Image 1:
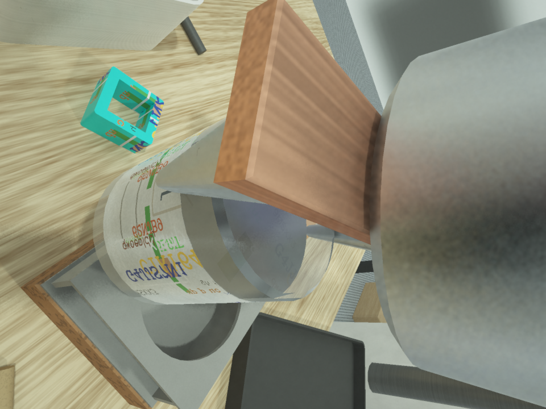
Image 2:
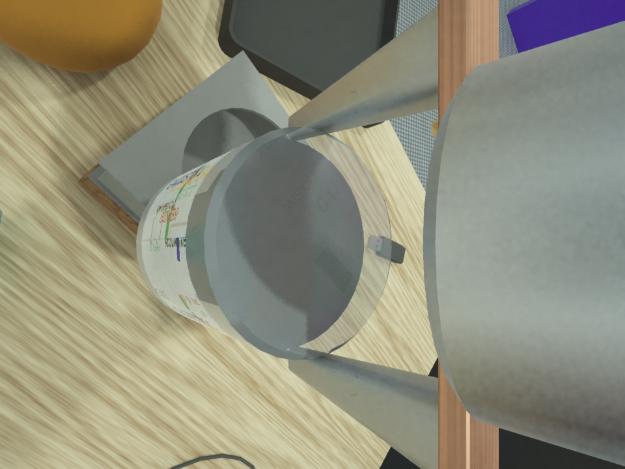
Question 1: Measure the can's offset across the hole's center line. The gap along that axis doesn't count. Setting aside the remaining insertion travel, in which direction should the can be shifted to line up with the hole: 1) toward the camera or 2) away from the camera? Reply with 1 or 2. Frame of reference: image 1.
2
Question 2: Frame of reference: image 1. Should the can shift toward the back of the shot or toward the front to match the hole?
Toward the back
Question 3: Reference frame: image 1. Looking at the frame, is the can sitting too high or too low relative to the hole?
Too high
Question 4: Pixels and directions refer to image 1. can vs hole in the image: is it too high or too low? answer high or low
high
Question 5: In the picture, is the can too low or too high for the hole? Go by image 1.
It's too high in the picture.
